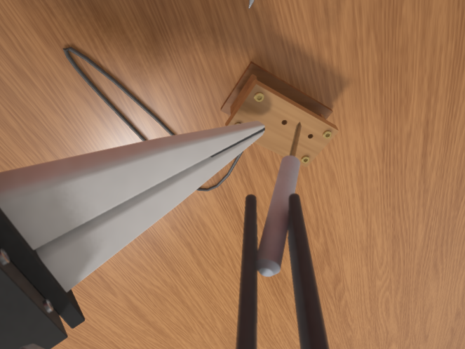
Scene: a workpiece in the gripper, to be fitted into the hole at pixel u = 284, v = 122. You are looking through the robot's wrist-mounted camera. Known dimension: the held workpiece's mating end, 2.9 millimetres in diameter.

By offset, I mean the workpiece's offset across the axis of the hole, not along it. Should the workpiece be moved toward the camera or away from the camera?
away from the camera
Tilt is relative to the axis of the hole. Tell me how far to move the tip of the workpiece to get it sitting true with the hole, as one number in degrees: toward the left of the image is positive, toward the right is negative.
18°
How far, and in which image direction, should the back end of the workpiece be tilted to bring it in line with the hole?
18° to the right
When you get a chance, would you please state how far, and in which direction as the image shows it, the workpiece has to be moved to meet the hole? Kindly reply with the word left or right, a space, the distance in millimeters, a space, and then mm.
left 8 mm
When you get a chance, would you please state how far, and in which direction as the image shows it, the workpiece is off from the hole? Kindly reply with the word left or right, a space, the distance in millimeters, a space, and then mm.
right 8 mm
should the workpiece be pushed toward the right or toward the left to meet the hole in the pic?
toward the left
